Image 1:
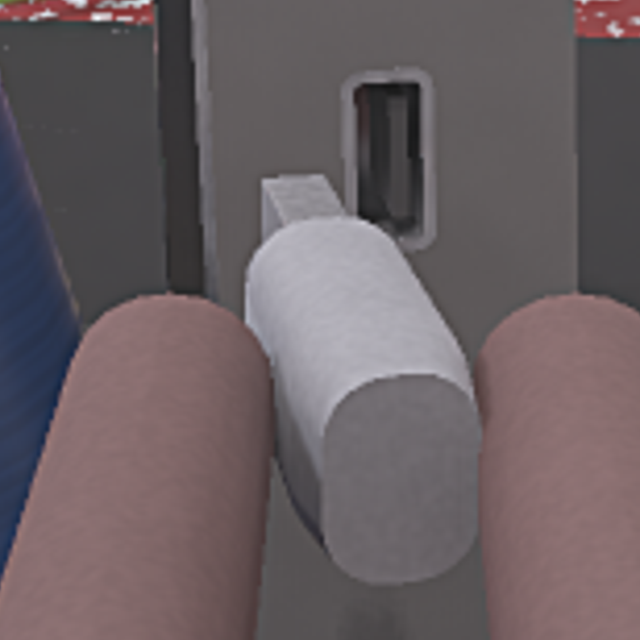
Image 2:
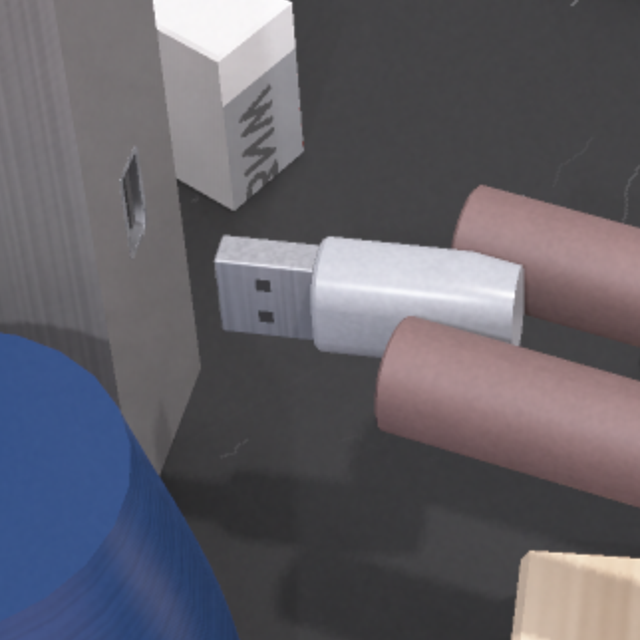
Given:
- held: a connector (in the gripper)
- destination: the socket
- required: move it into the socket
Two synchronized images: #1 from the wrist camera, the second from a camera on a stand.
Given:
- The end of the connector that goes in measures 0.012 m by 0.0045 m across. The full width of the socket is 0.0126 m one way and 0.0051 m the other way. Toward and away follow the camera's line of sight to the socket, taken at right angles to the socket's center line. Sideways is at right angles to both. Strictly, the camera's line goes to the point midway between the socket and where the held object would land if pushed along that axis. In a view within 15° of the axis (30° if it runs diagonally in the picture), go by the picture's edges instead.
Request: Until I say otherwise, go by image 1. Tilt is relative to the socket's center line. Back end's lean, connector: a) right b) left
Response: a
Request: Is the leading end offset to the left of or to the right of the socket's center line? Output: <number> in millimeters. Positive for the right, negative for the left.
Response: -9
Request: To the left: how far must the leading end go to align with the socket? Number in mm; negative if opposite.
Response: -9
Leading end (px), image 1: (294, 258)
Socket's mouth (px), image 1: (389, 162)
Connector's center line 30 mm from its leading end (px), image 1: (380, 436)
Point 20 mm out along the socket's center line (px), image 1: (436, 253)
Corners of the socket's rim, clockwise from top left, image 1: (353, 84), (420, 79), (424, 237), (358, 243)
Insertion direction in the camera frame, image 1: [-0.15, -0.22, 0.96]
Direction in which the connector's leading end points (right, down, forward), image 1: [-0.20, -0.21, 0.96]
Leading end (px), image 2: (222, 282)
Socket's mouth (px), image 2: (133, 203)
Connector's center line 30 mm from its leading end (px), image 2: (470, 309)
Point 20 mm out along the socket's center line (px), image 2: (293, 226)
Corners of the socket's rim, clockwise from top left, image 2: (134, 151), (145, 224), (132, 253), (121, 180)
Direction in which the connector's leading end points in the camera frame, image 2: [-0.99, -0.10, 0.10]
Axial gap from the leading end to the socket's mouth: 14 mm
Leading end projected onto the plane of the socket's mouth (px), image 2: (113, 266)
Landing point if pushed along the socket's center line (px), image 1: (273, 195)
